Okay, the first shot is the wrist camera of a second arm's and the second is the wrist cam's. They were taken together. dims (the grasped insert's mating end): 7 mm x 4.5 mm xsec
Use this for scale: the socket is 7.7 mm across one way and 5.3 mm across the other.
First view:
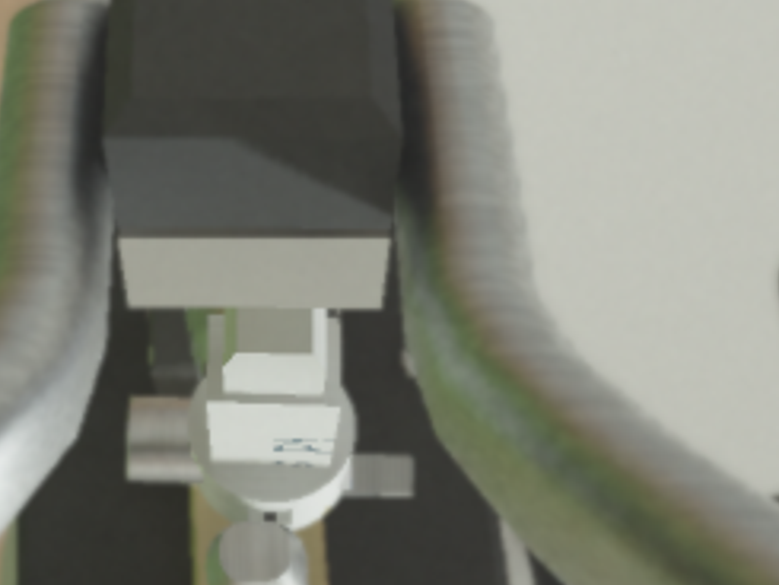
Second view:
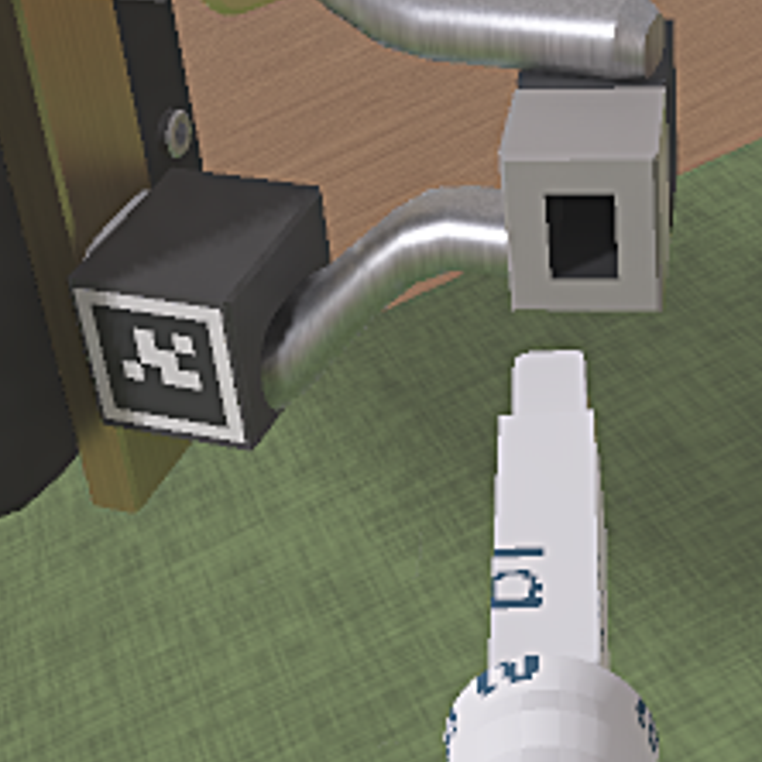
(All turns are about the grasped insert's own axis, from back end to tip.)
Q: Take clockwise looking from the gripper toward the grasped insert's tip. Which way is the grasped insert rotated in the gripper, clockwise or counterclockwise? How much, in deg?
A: Counterclockwise, 4.6°

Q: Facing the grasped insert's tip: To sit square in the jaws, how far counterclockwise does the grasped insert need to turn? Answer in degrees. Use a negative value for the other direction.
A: +4.6

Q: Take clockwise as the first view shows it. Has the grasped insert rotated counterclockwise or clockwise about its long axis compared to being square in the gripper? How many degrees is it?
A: Clockwise, 4.6°

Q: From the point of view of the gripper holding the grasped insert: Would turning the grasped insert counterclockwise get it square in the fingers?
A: No
